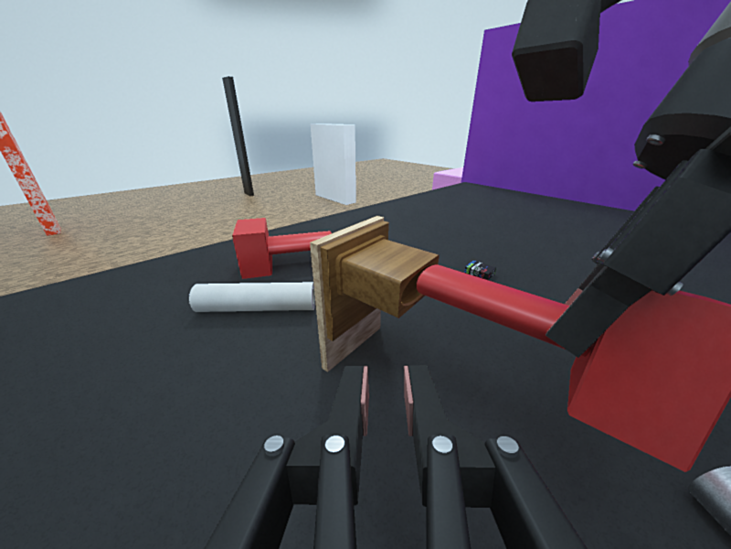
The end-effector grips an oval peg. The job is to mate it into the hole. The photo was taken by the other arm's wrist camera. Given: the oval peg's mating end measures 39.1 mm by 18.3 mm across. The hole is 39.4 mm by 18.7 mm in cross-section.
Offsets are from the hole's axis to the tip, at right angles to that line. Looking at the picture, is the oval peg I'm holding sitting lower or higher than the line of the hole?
higher

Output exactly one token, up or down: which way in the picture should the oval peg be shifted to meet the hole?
down

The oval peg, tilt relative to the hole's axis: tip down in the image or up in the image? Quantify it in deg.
0°

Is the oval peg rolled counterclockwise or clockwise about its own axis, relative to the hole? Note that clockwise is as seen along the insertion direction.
Clockwise

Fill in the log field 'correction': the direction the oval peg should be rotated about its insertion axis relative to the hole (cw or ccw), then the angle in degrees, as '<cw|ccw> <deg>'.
ccw 20

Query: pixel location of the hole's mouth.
(419, 285)

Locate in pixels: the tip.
(431, 279)

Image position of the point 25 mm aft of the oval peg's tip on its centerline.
(473, 294)

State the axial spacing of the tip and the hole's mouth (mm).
6

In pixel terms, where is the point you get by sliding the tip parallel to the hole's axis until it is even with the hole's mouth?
(422, 276)

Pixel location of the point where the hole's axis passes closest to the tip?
(428, 288)
